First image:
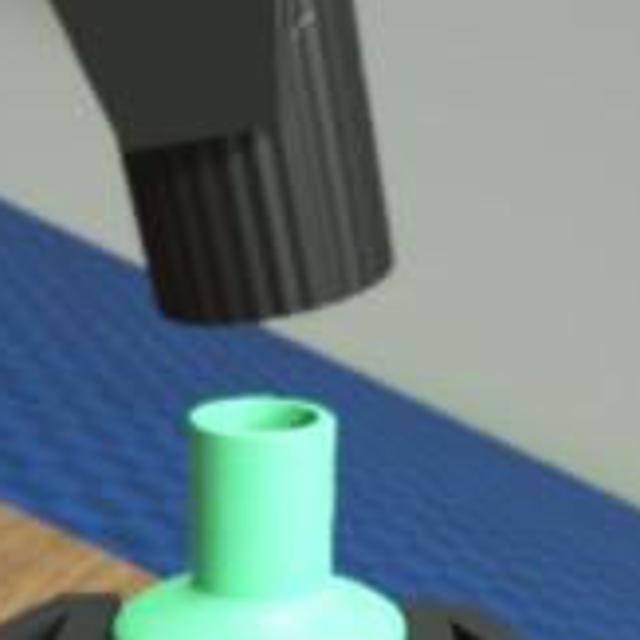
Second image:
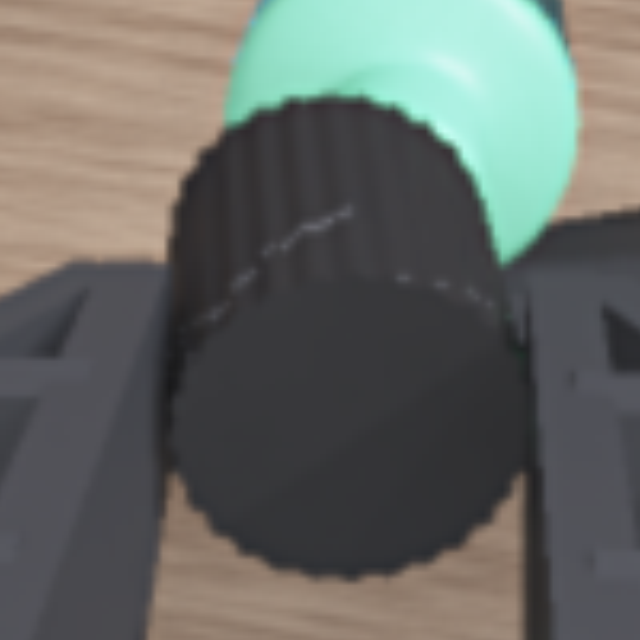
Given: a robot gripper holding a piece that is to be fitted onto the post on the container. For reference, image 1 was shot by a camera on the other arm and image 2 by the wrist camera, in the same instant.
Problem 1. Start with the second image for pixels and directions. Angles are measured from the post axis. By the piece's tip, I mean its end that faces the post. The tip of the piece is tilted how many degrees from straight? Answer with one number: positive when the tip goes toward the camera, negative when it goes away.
+10°
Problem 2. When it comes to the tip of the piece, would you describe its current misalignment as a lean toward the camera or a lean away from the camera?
Toward
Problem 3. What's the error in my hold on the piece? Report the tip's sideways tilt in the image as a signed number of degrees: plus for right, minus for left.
-8°
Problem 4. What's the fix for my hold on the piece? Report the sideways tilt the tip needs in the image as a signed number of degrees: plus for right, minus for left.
8°
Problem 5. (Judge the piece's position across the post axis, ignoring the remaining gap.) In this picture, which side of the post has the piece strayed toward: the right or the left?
It has strayed toward the left.
